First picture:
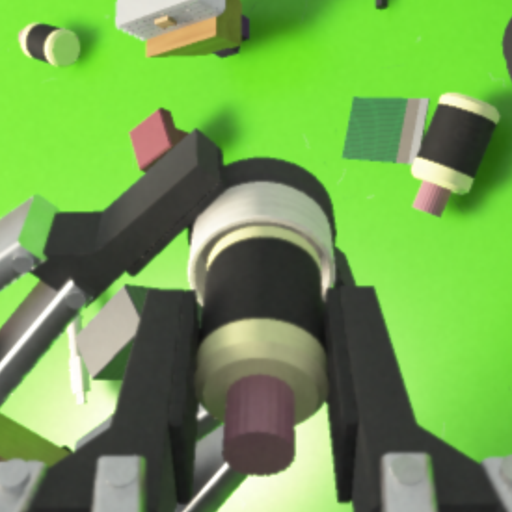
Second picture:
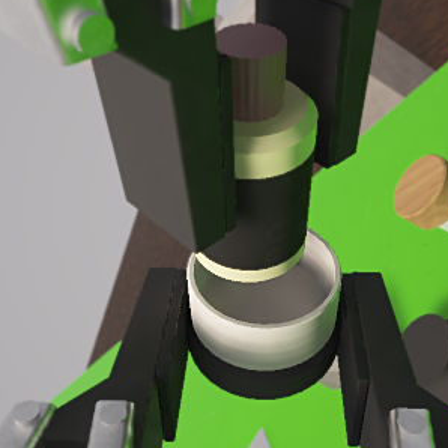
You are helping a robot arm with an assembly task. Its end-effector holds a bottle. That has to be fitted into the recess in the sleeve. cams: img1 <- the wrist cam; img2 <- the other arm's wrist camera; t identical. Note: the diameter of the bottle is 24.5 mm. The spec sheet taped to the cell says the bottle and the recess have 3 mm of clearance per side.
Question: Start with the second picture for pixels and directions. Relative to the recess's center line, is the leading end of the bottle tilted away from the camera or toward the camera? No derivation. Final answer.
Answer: Away

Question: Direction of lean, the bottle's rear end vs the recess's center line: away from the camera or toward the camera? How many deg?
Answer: Toward, 2 degrees

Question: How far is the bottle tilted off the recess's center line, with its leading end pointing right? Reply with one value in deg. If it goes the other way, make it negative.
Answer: 0

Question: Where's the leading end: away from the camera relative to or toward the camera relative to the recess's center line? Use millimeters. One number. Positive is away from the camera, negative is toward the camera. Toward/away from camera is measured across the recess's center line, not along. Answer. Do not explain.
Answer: 4

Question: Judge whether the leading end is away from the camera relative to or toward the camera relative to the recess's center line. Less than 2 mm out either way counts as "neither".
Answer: Away
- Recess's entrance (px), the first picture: (261,276)
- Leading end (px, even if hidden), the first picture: (264,264)
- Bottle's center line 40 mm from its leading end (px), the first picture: (260,413)
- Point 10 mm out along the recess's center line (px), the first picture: (261,306)
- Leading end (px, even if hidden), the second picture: (248,244)
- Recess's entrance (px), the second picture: (264,267)
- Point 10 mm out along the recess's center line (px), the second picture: (265,233)
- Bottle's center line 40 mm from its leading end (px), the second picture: (249,85)
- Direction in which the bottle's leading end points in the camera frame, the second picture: [0.00, 0.73, 0.68]
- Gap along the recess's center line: 3 mm
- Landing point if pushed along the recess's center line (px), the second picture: (248,252)
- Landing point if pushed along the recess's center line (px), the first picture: (264,257)
